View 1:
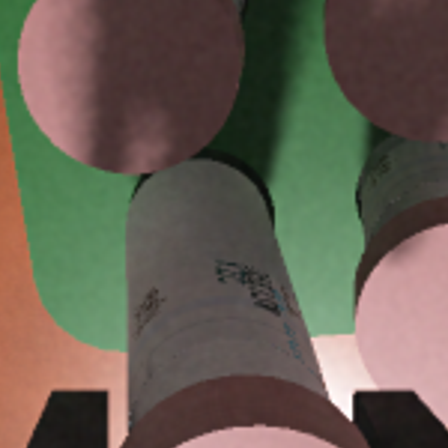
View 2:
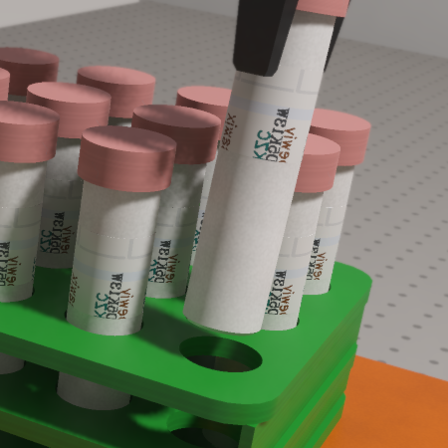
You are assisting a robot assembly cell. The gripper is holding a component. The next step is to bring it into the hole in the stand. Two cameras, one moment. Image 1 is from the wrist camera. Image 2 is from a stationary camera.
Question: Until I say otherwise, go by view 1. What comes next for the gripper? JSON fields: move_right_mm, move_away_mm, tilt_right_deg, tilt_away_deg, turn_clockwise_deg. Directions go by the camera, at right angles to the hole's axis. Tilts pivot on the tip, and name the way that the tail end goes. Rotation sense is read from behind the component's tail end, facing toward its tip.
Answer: {"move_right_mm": 0.3, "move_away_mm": 1.4, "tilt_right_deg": -7, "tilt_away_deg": 2, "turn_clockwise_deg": 0}
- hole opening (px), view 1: (201, 218)
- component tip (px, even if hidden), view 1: (197, 226)
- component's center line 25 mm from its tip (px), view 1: (207, 289)
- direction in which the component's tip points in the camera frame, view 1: [0.00, -0.27, 0.96]
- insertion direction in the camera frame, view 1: [0.13, -0.28, 0.95]
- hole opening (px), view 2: (220, 353)
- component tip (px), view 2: (220, 323)
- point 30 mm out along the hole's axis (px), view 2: (241, 241)
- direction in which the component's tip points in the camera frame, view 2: [-0.17, 0.94, 0.29]
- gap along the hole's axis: 7.8 mm
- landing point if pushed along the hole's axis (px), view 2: (215, 351)
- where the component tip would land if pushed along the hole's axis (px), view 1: (201, 209)
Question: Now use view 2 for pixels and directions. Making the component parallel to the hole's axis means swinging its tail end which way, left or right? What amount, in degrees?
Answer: 3° left
